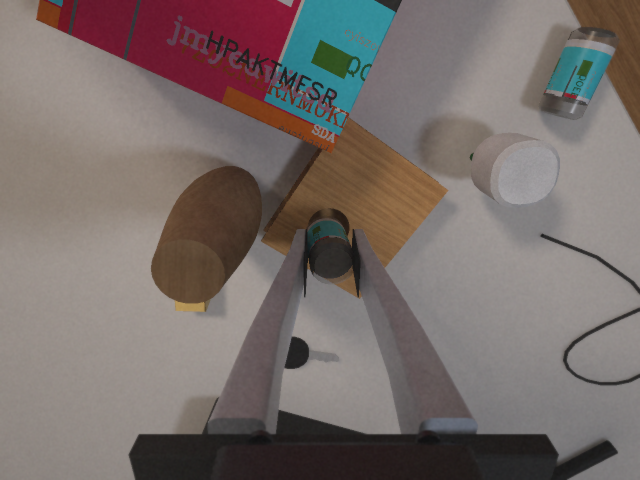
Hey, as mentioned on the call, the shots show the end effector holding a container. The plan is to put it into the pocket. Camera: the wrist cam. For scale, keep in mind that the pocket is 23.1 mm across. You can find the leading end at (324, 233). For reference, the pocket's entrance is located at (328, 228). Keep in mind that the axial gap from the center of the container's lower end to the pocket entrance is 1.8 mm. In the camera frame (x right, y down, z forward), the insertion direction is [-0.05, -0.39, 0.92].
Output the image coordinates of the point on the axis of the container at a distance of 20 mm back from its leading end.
(328, 248)

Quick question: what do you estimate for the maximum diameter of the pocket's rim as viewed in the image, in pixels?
42 px

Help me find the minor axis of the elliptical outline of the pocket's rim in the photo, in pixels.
39 px

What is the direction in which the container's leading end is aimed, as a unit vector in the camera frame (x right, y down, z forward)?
[-0.09, -0.39, 0.91]

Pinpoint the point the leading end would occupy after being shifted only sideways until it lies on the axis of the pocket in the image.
(328, 229)

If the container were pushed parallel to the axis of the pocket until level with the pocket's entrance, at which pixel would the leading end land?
(324, 231)

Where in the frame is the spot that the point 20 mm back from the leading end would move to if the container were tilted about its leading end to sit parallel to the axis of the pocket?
(326, 248)

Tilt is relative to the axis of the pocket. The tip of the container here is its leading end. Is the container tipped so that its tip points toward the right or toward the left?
Its tip points toward the left.

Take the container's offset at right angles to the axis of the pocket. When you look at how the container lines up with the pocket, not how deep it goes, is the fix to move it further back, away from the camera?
No

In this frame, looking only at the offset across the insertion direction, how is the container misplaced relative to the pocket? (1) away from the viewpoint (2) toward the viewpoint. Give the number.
1

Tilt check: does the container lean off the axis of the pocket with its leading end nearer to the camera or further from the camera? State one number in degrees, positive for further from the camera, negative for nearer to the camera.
0

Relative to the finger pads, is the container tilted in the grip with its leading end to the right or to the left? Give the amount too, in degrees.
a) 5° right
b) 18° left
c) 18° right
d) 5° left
d

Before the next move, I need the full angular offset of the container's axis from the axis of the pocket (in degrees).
3°
